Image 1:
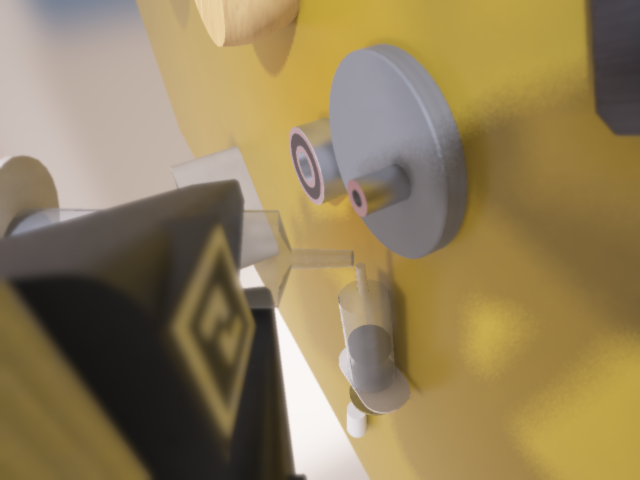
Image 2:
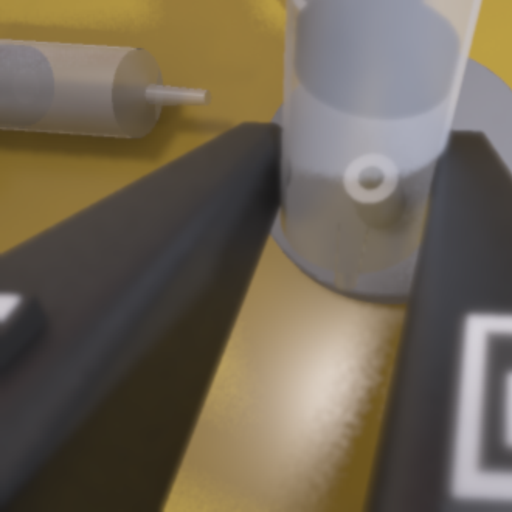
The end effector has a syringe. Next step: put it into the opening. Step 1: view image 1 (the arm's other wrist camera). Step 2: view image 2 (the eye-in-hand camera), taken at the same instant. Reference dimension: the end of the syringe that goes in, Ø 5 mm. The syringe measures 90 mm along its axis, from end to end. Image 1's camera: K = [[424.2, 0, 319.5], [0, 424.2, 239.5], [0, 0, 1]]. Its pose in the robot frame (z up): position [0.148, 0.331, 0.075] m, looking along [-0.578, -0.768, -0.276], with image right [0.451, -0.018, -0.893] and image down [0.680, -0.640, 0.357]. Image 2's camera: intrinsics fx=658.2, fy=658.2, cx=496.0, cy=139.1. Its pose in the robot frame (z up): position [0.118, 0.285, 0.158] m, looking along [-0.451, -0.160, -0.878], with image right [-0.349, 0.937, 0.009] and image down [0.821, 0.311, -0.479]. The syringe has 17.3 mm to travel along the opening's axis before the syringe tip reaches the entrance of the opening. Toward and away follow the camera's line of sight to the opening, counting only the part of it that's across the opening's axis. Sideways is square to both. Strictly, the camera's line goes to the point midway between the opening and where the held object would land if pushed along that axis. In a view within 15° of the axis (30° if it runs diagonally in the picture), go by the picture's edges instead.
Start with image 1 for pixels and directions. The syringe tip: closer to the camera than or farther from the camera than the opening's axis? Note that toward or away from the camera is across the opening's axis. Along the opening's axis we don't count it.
Closer
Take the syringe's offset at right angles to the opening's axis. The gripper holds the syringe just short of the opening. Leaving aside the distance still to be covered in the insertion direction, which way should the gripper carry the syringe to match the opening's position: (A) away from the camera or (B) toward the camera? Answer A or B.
A
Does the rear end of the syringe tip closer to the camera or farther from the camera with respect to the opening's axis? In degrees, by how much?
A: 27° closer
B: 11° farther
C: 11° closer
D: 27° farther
B
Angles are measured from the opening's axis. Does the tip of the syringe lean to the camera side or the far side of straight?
It leans to the camera side, by 11°.
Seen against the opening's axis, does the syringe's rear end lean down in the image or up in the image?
Up
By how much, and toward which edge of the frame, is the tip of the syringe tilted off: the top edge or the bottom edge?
22° toward the bottom edge
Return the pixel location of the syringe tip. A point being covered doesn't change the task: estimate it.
(352, 258)
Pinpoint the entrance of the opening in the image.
(356, 198)
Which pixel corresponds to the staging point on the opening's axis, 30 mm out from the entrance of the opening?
(267, 232)
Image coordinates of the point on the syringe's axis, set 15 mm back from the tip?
(290, 258)
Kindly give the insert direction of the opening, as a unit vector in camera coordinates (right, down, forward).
[0.89, -0.36, 0.28]
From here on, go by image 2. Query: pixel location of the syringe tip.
(345, 281)
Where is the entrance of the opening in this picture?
(371, 177)
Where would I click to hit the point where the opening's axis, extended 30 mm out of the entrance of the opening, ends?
(345, 108)
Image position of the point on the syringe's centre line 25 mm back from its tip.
(359, 185)
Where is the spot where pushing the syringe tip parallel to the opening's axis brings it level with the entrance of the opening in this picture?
(362, 306)
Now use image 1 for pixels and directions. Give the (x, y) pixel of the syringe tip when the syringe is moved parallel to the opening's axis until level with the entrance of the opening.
(411, 233)
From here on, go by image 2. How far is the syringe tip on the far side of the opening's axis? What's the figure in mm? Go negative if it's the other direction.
-25.7
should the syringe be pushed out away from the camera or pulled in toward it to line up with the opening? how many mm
pushed out away from the camera, 25.7 mm
